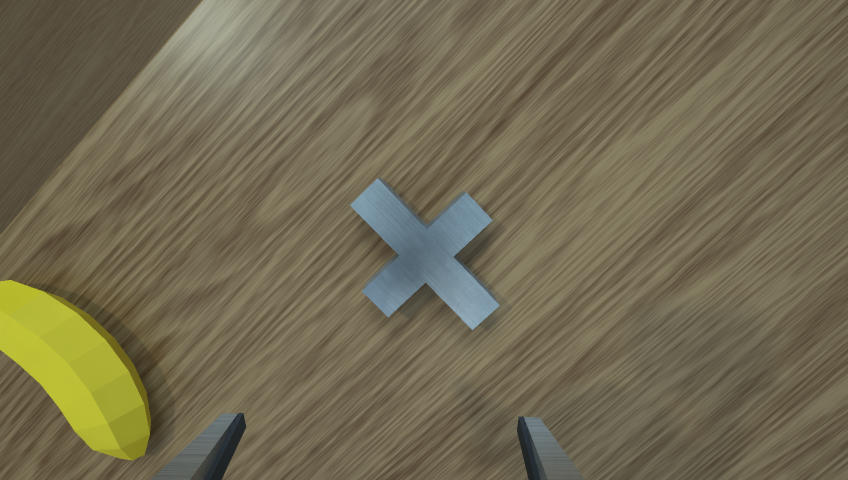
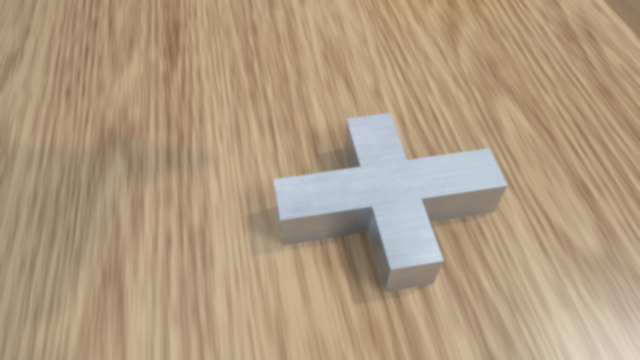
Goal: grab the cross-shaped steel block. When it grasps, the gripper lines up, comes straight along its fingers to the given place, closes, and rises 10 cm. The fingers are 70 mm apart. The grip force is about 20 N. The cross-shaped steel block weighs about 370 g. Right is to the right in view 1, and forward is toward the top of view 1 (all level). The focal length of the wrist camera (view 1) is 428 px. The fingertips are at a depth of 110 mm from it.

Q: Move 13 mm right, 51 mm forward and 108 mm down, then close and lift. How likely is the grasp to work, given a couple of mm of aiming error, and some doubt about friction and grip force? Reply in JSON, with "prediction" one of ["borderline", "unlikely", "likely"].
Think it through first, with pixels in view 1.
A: Open fingertips: [357, 196] and [500, 198]
Their height above the table: 14 mm
Way in: a finger hits the cross-shaped steel block at [353, 204].
Answer: {"prediction": "unlikely"}

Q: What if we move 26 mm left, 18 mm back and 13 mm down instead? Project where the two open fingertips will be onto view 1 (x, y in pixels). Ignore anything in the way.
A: [177, 452] and [416, 455]

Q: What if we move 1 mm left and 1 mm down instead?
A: [244, 417] and [514, 420]
